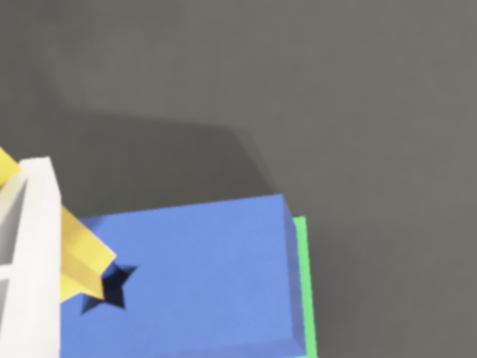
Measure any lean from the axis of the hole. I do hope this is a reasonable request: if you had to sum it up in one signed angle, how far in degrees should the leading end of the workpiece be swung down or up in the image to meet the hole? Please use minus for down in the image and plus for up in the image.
-5°
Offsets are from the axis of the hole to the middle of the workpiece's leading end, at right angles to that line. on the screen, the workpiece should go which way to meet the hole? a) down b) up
b
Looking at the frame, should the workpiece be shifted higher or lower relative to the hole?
Higher
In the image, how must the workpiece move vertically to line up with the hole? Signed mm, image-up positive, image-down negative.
+0.9 mm
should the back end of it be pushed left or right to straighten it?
left
